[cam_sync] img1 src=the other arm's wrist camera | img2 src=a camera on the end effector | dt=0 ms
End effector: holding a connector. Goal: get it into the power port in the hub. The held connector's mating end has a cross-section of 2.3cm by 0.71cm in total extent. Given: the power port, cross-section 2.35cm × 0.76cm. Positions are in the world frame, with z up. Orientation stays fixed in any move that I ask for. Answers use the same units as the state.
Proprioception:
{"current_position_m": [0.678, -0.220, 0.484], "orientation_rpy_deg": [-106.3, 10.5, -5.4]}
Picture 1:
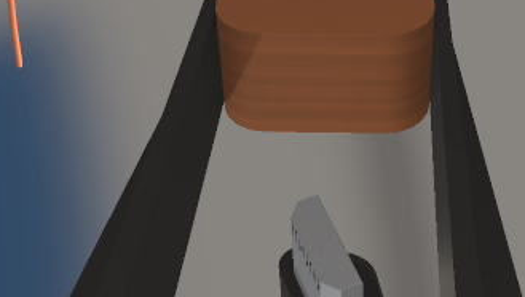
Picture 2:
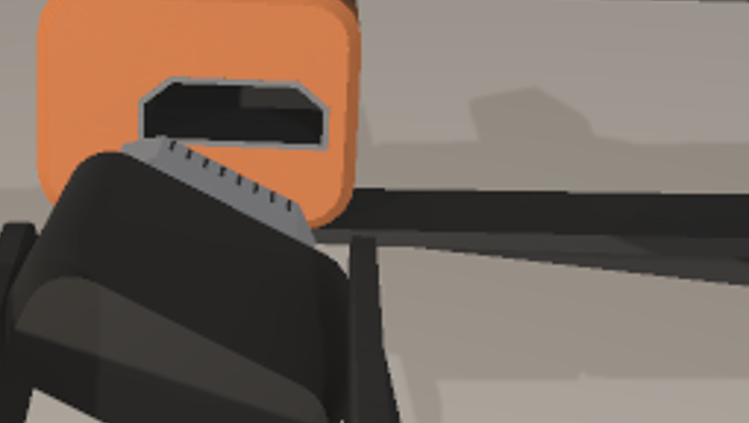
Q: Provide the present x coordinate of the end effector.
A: 0.678
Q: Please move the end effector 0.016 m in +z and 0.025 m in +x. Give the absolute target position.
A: [0.703, -0.220, 0.500]
